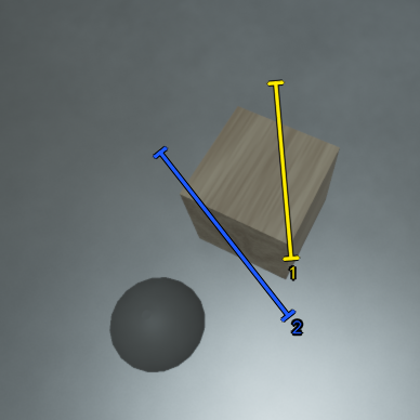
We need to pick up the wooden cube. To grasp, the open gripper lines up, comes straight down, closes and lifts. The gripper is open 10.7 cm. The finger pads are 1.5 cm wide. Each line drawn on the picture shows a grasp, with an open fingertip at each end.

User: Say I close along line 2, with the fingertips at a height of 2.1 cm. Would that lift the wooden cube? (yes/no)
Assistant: yes
